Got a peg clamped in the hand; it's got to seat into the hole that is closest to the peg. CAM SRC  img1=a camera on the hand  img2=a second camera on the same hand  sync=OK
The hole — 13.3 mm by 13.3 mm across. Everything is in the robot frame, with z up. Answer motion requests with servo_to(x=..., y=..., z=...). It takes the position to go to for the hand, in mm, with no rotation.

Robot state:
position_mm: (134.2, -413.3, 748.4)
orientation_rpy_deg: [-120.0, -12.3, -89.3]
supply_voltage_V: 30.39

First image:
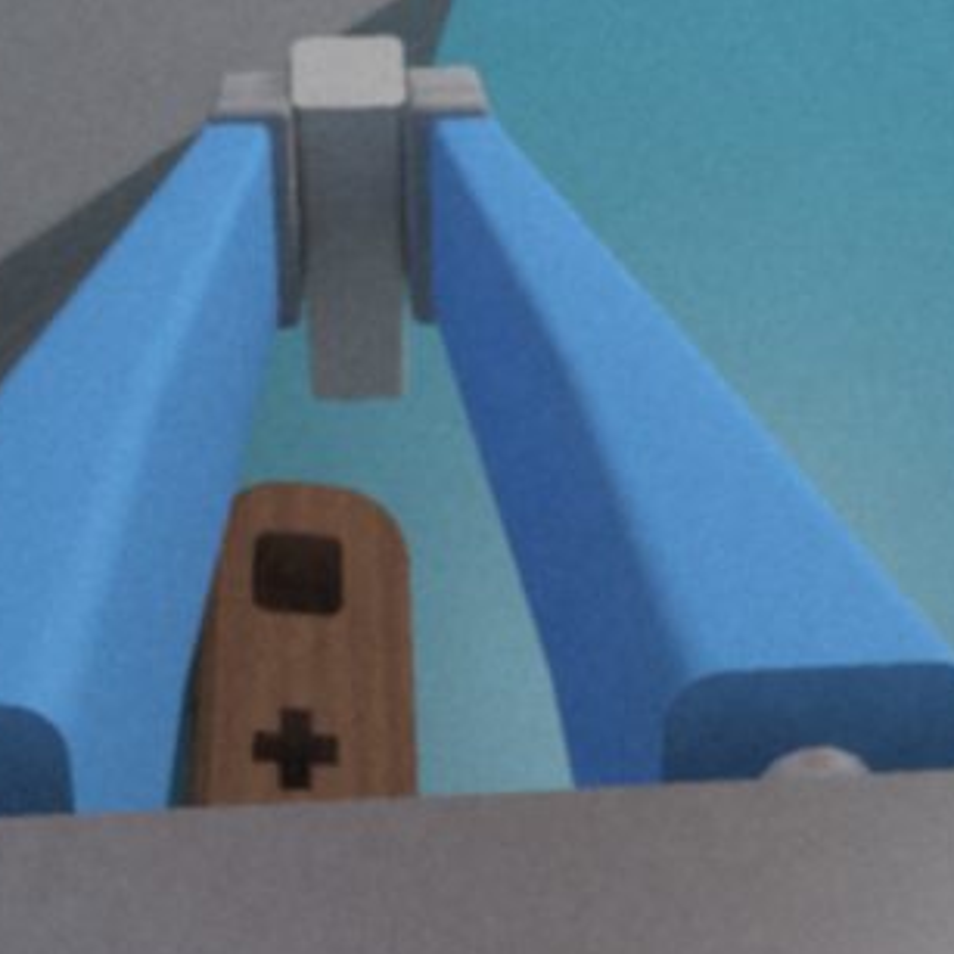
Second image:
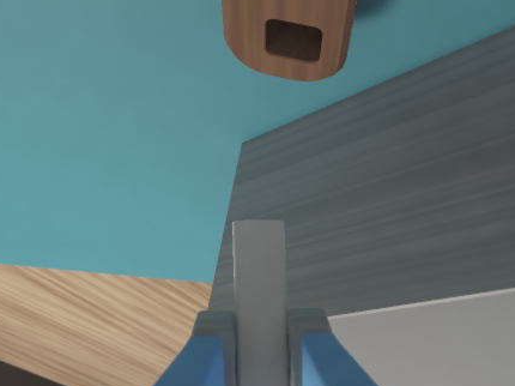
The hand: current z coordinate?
748.4

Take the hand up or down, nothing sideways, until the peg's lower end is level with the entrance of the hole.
servo_to(x=134.2, y=-413.3, z=702.5)

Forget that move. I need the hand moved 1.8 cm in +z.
servo_to(x=134.2, y=-413.3, z=766.4)
